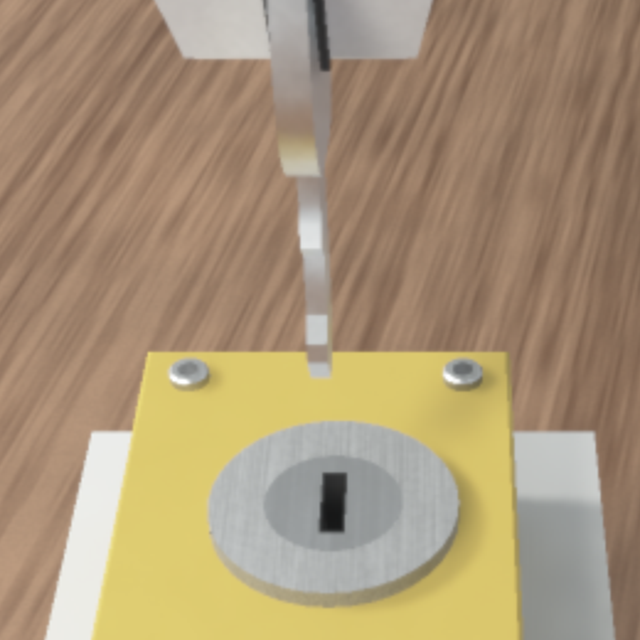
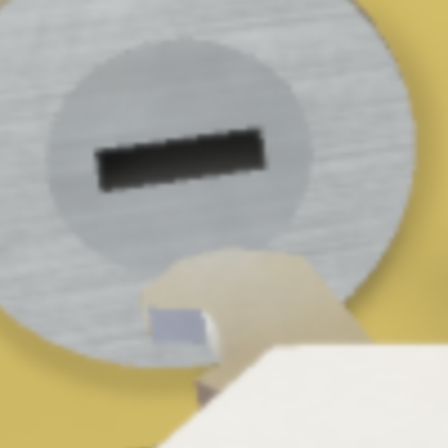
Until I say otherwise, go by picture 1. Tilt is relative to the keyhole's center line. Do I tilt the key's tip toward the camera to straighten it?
No.
